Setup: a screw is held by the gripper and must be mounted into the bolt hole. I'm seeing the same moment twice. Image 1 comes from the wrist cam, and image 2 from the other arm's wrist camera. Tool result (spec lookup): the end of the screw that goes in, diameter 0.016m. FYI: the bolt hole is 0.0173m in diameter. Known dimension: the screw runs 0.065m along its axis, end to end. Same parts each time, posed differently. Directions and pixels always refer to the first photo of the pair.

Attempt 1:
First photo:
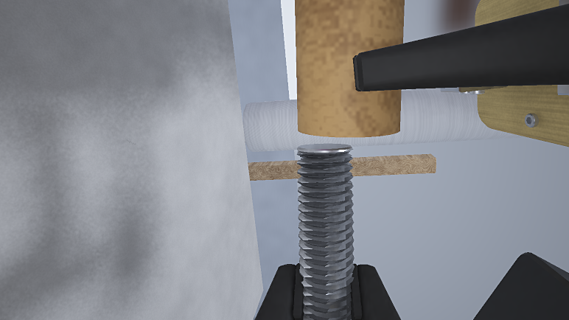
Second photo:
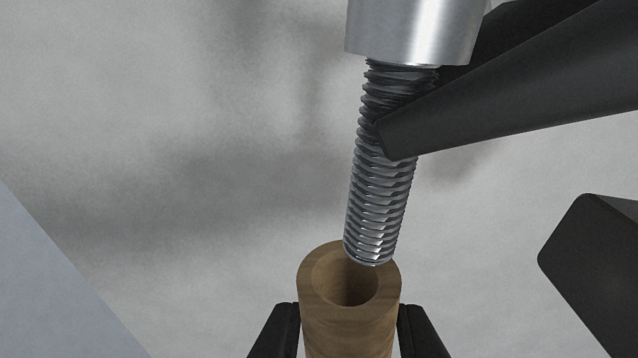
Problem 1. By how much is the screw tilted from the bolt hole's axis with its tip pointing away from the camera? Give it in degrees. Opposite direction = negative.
6
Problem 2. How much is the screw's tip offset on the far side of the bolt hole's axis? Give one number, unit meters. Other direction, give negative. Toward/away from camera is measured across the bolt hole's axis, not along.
-0.006
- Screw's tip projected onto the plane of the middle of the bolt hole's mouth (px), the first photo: (324, 132)

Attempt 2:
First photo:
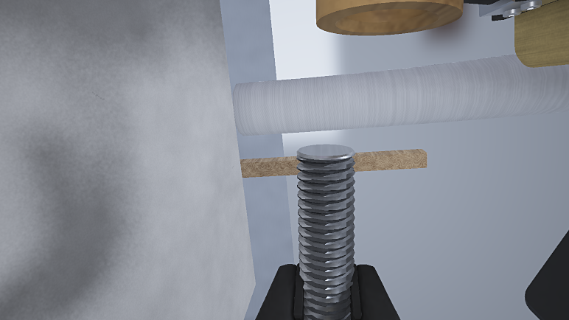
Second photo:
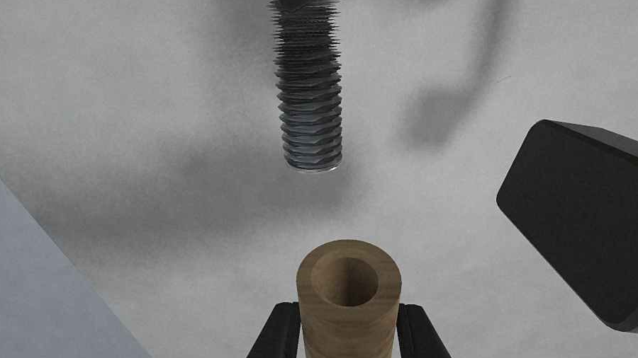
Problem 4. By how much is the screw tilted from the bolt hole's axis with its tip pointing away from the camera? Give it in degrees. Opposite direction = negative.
0
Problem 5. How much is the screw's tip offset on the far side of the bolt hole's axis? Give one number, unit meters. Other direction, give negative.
0.008
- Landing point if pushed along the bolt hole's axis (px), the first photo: (324, 32)

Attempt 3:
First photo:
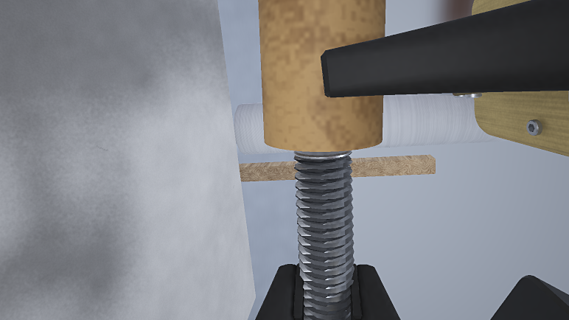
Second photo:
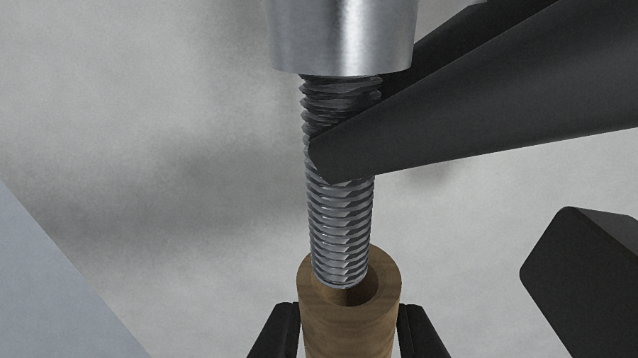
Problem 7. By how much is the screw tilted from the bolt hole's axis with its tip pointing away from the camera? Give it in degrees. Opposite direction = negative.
1
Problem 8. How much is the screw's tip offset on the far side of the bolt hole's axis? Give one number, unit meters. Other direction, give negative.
0.002
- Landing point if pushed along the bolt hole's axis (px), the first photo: (322, 137)
